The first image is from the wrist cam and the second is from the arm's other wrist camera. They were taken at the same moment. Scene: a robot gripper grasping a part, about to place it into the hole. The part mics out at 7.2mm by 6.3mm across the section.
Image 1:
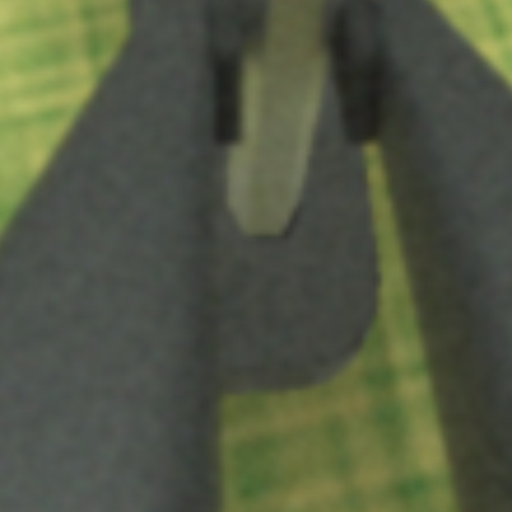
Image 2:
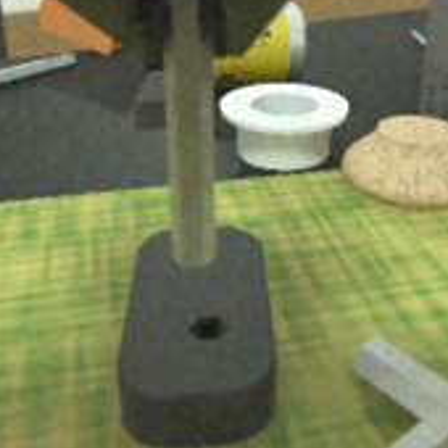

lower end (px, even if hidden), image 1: (262, 203)
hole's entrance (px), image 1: (269, 208)
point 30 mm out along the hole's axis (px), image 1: (284, 107)
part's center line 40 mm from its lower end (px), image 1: (286, 29)
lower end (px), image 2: (194, 259)
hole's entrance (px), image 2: (208, 328)
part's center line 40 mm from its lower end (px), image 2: (187, 24)
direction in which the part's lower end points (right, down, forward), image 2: [-0.03, 0.93, 0.37]
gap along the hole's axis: 18.3 mm
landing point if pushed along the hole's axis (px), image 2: (197, 347)
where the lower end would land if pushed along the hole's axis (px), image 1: (255, 256)

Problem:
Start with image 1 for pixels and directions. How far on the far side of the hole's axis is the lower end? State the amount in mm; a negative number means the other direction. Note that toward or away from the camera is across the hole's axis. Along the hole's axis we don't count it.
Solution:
-5.6

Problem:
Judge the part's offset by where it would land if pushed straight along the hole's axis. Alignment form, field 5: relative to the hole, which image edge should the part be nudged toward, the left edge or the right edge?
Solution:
Right edge

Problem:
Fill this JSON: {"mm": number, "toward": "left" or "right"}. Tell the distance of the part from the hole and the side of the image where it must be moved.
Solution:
{"mm": 0.8, "toward": "right"}
